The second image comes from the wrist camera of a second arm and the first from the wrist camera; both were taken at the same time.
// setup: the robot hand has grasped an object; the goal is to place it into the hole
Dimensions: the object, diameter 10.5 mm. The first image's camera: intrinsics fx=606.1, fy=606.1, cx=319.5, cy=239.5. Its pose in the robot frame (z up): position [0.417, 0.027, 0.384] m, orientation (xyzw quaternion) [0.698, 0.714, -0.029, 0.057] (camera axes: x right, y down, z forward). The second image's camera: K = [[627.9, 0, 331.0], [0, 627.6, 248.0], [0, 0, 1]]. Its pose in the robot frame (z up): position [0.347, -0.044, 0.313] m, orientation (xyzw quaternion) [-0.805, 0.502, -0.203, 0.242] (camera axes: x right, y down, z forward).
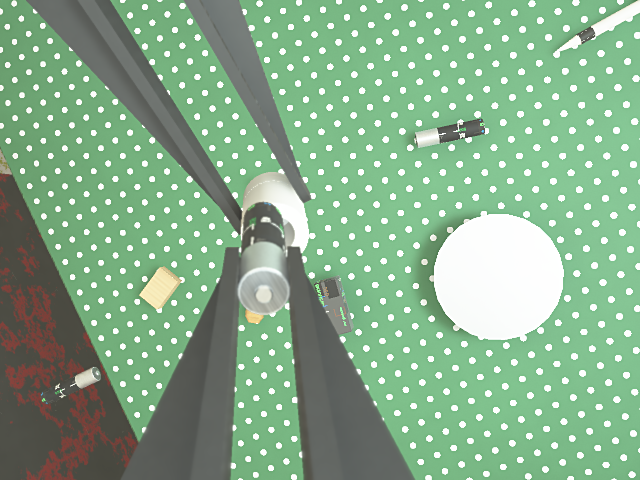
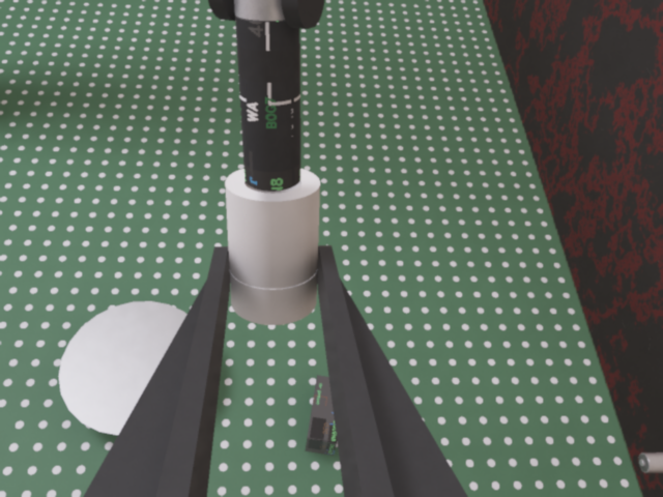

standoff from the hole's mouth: 3.1 mm

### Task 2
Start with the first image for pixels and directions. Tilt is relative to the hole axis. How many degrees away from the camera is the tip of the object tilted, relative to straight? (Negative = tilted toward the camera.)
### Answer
3°

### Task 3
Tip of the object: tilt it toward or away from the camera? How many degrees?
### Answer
Toward, 3°
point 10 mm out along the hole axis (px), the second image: (272, 133)
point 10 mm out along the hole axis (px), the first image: (275, 250)

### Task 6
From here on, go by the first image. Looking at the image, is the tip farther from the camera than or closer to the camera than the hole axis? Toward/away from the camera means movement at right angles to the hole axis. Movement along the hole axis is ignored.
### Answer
closer

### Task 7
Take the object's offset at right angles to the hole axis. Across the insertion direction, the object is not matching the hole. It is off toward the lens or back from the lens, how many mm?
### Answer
Toward the lens, 5.9 mm.
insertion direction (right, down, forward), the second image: [-0.04, 0.88, 0.48]
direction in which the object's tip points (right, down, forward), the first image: [-0.09, -0.36, 0.93]
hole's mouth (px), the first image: (274, 235)
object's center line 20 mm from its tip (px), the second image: (269, 73)
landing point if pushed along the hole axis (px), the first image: (263, 215)
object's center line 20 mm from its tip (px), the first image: (263, 247)
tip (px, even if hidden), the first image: (263, 220)
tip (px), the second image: (272, 180)
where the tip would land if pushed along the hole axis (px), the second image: (273, 195)

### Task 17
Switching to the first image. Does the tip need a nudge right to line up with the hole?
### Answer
yes

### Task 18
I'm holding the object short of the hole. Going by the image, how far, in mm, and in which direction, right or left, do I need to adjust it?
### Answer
3.0 mm, right
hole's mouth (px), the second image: (273, 181)
